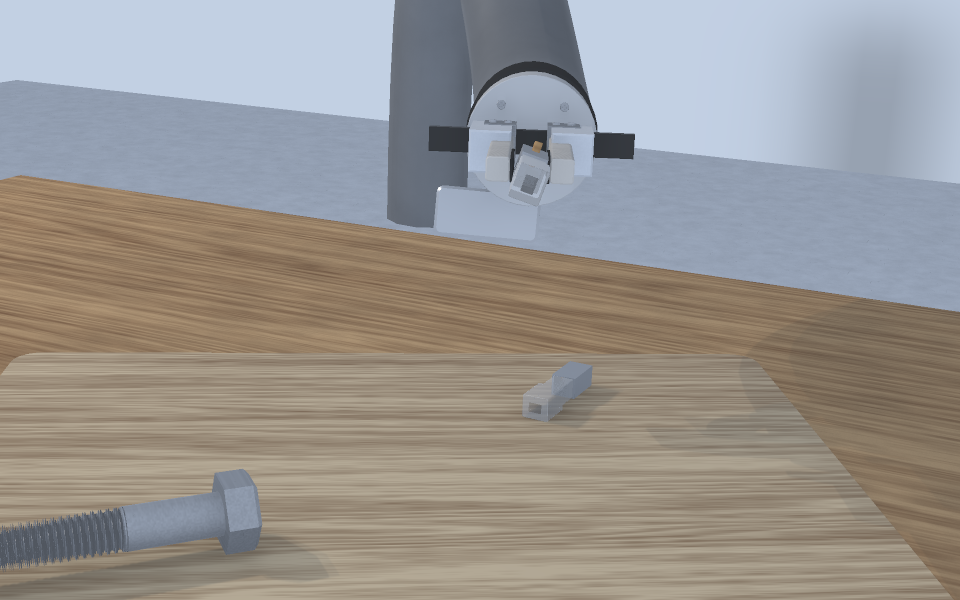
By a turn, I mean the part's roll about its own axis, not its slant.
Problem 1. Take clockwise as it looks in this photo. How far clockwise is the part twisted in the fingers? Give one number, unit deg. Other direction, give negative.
18
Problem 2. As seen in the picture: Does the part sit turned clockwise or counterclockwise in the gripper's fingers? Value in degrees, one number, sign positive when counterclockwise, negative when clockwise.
-18
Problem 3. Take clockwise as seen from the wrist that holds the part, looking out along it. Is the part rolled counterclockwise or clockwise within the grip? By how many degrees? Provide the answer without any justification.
18 deg counterclockwise
